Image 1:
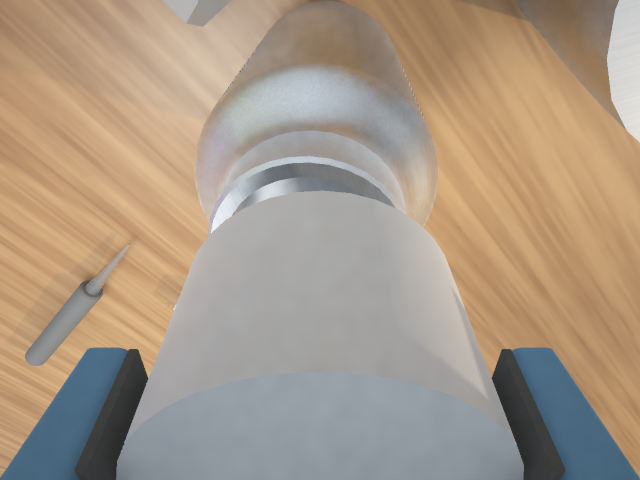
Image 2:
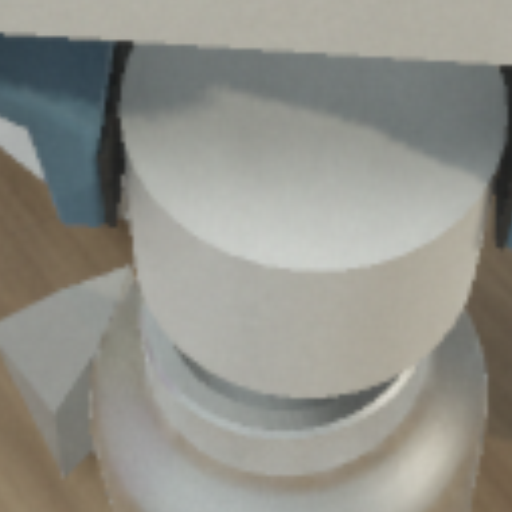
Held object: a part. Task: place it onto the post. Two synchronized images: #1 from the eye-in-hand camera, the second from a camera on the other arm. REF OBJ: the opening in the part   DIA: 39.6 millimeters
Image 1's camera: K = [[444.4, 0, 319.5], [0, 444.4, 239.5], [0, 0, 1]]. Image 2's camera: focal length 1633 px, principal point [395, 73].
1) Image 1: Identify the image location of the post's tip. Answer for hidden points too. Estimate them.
[308, 252]
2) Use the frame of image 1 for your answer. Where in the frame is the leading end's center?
[320, 304]
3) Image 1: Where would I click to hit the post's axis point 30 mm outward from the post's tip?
[294, 386]
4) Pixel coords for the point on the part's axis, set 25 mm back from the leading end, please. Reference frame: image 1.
[320, 454]
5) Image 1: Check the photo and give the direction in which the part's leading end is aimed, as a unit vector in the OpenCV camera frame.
[0.00, -0.58, 0.82]
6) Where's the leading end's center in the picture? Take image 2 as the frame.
[306, 240]
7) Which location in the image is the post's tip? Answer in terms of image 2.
[286, 297]
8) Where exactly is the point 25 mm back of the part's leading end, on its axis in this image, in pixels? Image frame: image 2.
[313, 125]
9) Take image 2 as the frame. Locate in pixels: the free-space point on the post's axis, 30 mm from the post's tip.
[281, 172]
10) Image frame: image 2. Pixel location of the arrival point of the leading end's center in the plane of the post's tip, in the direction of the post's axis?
[307, 296]
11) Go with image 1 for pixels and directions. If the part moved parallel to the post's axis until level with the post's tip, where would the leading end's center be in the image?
[323, 251]
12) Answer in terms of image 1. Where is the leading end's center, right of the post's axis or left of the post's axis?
Right
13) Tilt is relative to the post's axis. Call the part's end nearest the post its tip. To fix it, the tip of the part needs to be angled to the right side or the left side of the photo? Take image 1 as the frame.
It needs to be angled to the right side.
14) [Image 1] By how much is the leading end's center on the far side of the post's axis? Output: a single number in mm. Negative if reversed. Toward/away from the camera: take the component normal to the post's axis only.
-0.5
